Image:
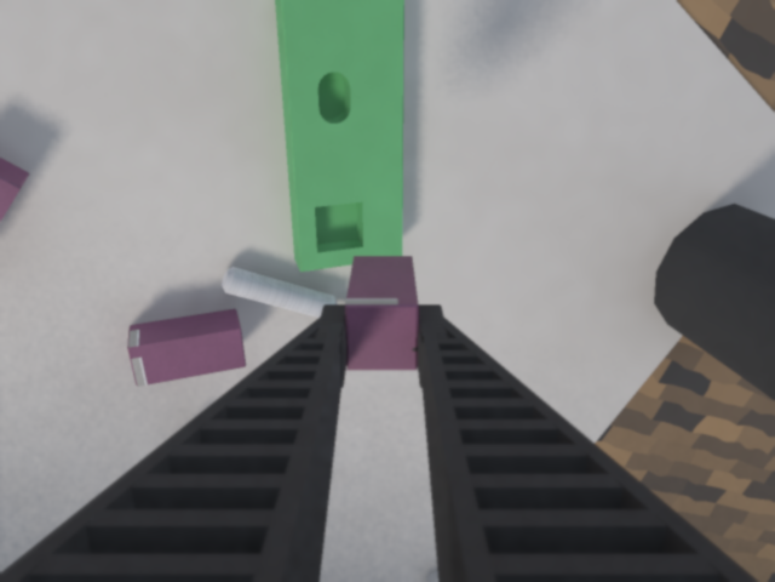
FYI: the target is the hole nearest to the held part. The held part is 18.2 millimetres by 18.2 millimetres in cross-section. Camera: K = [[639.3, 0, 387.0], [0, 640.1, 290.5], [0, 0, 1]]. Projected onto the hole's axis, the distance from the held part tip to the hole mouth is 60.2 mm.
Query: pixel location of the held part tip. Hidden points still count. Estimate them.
(383, 283)

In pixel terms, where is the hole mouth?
(339, 227)

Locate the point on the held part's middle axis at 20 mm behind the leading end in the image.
(382, 305)

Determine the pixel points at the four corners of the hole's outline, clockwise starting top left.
(314, 207), (362, 202), (363, 247), (317, 253)

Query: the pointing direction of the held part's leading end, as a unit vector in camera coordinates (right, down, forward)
[0.00, -0.34, 0.94]

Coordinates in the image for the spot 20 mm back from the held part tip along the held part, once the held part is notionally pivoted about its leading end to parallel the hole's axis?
(403, 311)

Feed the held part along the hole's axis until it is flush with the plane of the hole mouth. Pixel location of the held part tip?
(337, 219)

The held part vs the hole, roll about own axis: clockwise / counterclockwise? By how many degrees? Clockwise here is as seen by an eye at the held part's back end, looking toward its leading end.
1° clockwise

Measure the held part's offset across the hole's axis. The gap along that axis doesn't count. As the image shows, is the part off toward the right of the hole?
No

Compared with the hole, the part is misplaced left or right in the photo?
Left

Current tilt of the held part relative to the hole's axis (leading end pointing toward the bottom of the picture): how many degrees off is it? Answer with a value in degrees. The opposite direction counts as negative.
+7

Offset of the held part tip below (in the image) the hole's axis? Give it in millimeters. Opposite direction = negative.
-3.4

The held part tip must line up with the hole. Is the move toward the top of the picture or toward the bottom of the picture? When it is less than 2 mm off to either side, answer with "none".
down

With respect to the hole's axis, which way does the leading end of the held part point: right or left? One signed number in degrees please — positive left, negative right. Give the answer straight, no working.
-18
